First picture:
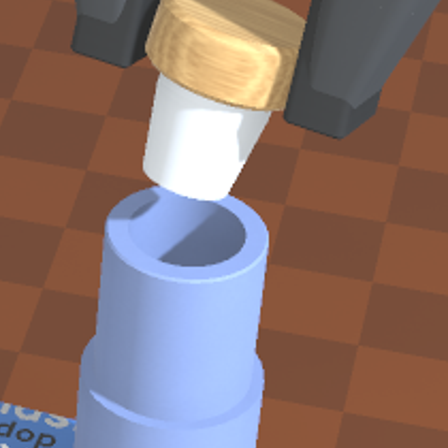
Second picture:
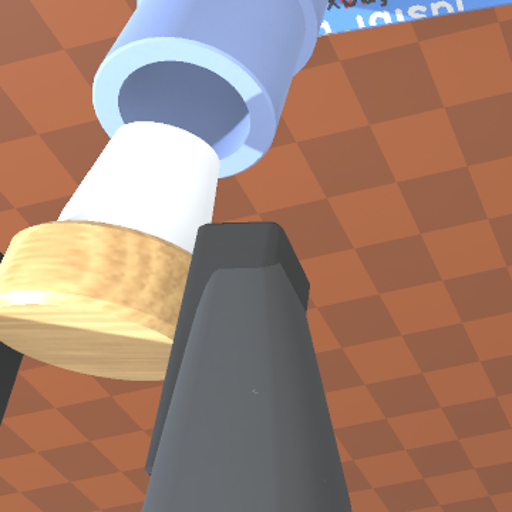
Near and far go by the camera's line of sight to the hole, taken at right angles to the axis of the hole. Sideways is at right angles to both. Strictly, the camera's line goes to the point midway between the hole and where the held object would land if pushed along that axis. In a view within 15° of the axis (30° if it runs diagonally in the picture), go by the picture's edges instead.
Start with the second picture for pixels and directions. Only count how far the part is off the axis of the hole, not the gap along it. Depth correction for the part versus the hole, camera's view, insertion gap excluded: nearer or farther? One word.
farther
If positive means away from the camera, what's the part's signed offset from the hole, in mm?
-1.3 mm
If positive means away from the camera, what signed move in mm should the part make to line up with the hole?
+1.3 mm
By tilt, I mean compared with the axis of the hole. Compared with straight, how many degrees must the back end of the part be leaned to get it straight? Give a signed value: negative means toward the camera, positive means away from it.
-18°
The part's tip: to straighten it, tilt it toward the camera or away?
Away, by 18°.
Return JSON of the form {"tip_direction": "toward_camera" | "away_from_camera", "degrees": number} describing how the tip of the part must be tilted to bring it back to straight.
{"tip_direction": "away_from_camera", "degrees": 18}
